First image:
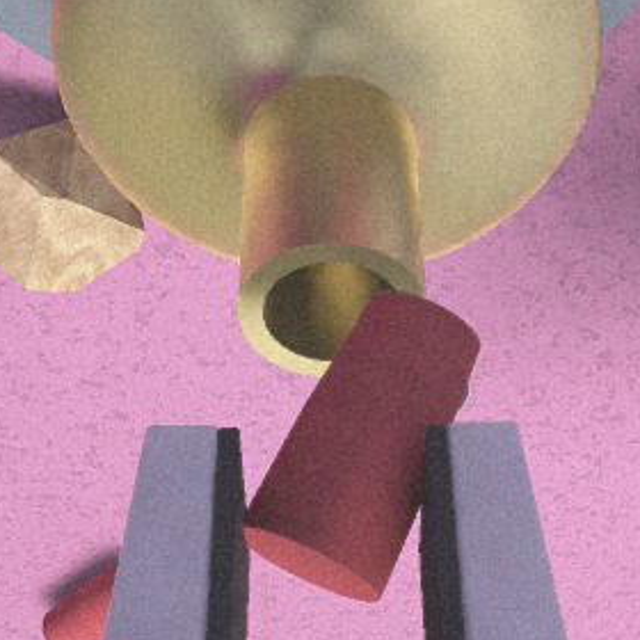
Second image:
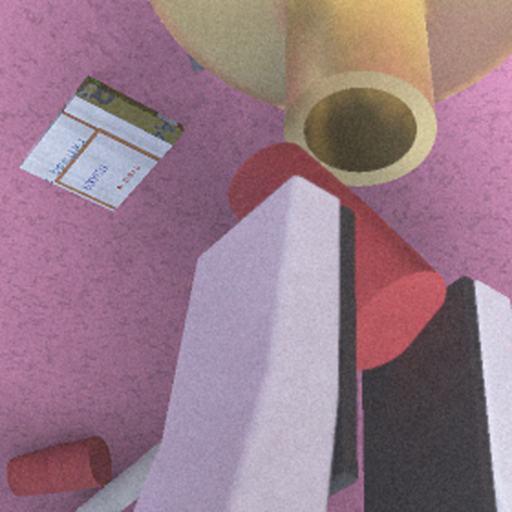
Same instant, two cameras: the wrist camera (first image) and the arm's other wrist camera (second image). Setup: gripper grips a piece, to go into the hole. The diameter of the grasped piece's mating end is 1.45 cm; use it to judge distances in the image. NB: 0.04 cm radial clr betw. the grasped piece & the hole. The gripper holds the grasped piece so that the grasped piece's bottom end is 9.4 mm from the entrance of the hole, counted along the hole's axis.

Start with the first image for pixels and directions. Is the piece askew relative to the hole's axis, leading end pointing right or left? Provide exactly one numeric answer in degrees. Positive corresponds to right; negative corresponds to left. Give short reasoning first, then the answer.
Leading end at (425, 324)
20 mm back along its center line: (341, 497)
If it were straight, that would be at (436, 480)
The difference has a component of 95.8 px left
At about 10.6 px/mm, that's 95.8 / 10.6 = 9.0 mm
Its tail end leans asin(9.0 / 20) = 27° that way, so its leading end points right
=> 27
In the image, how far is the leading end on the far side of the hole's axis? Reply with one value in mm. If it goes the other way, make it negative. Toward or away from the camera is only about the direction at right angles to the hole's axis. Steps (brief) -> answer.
The first image: leading end at (425, 324), hole at (332, 313)
The second image: leading end at (268, 180), hole at (360, 131)
Let g be the gap along the axis, d the offset away from the first image's camera, and s the offset to the right in the first image
s ≈ 9.6 mm
In the first image it looks 1.1 mm out along the axis: 0.71 g + 0.71 d - 0.03 s = 1.1
In the second image it looks 5.8 mm out along the axis: 0.67 g - 0.57 d - 0.48 s = 5.8
Solving: g = 9.3 mm, d = -7.3 mm
=> -7.3
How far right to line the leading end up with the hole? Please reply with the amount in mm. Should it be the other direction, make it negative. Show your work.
Leading end at (425, 324), hole at (332, 313)
Gap along the axis ≈ 9.4 mm
Pushed straight in, it lands at (420, 260)
Its miss has a component of 90.1 px right
Scale that way ≈ 9.35 px/mm
Offset = 90.1 / 9.35 = 9.6 mm
=> -9.6
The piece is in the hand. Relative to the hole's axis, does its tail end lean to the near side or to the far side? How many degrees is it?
21° to the far side
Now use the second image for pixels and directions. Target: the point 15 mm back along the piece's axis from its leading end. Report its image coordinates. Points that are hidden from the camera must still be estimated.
(333, 254)
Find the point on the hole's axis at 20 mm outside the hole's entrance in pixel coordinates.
(365, 240)
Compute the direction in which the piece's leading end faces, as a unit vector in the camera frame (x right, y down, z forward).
[-0.60, -0.63, 0.49]
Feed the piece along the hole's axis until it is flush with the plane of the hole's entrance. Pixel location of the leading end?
(270, 131)
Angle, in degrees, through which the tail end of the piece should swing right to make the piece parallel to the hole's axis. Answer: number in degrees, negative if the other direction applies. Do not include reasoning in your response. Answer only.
-33
